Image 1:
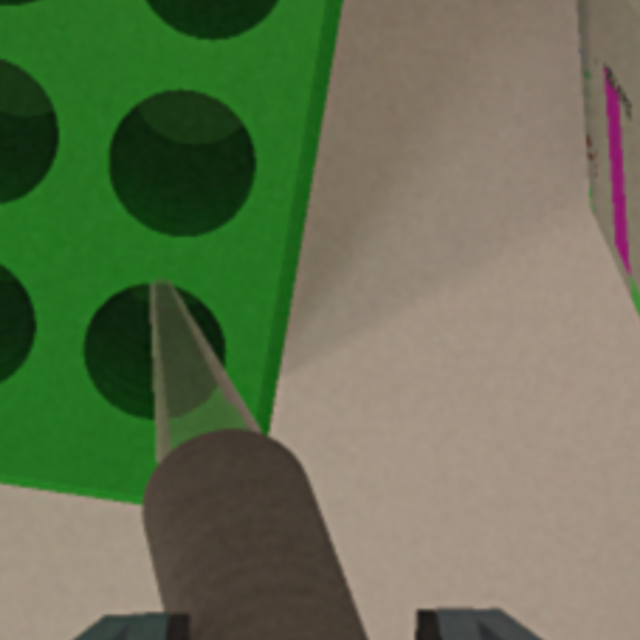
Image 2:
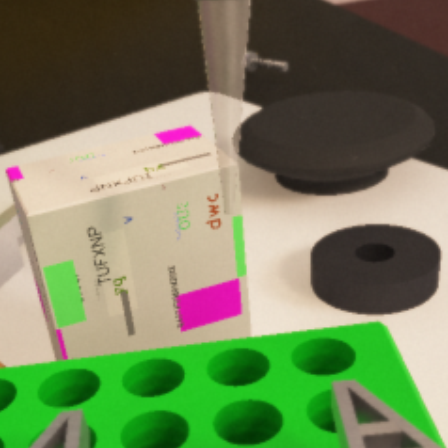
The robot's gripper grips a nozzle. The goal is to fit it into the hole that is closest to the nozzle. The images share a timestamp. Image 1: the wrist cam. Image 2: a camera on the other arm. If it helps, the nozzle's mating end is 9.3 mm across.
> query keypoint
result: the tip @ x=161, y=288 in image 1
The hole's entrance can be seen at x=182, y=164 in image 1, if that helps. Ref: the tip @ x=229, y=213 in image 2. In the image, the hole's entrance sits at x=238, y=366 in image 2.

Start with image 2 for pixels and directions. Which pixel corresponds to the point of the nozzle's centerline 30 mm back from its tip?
x=225, y=50
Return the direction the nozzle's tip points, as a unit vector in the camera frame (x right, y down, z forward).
[0.05, 0.90, 0.43]
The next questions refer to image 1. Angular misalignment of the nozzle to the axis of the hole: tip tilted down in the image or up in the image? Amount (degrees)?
up, 6°
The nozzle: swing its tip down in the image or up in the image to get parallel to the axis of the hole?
down
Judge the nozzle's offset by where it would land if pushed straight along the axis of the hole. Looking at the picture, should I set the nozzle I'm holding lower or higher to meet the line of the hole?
higher
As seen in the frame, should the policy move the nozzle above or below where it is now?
Above
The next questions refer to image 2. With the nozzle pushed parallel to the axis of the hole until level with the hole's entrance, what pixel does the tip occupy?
x=242, y=366
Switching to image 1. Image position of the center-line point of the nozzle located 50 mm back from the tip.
x=250, y=581
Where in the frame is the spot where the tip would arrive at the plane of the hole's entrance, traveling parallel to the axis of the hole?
x=178, y=174
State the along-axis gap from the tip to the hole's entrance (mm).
38 mm
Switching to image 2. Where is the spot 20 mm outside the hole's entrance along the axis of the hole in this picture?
x=230, y=290
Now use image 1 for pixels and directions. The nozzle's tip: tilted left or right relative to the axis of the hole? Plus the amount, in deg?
left, 9°
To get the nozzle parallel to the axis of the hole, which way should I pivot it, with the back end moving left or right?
left
